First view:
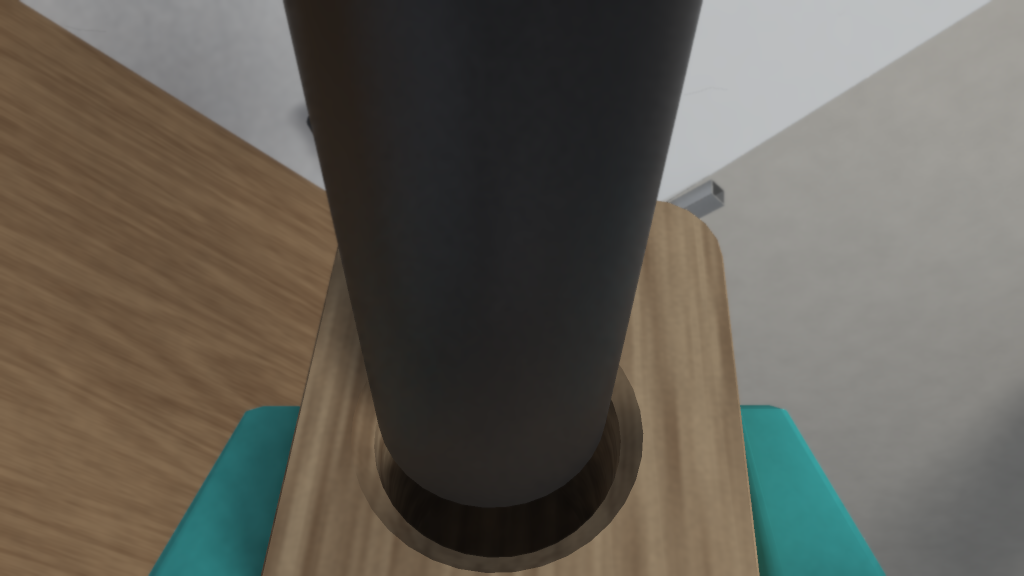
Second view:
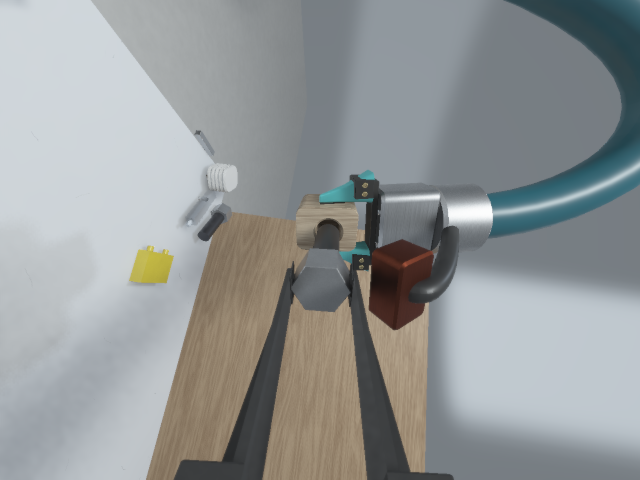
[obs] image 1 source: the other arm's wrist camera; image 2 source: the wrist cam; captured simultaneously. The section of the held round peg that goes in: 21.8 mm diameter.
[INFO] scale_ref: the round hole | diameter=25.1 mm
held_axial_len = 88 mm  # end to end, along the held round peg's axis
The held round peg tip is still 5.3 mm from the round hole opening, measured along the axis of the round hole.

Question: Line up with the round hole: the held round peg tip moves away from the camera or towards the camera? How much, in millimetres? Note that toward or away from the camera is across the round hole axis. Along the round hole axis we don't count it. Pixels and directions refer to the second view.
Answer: Towards, 0.4 mm
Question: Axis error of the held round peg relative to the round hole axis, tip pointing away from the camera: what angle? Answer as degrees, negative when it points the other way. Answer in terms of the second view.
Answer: 1
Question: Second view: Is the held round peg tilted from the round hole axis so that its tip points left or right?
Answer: Right
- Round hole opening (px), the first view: (497,425)
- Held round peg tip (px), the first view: (492,398)
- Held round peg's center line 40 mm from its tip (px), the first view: (493,39)
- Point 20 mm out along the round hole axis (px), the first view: (493,315)
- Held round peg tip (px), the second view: (328,234)
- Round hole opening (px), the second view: (328,232)
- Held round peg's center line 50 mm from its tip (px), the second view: (324,260)
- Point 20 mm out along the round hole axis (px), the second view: (328,241)
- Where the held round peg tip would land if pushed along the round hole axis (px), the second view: (328,232)
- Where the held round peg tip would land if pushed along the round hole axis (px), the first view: (493,423)
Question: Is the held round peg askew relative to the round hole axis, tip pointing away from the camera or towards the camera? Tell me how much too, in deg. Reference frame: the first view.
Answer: Towards, 2°
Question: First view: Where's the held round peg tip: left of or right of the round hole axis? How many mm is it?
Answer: Left, 0.4 mm
